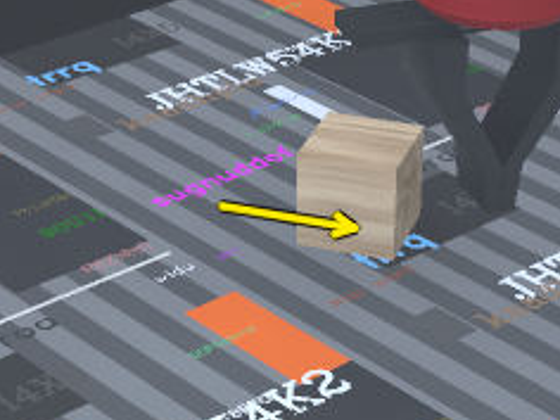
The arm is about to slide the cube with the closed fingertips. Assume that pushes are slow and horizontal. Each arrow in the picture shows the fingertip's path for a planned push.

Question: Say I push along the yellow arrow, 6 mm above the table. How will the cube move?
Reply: It slides, and turns counterclockwise by about 40° (seen from above).
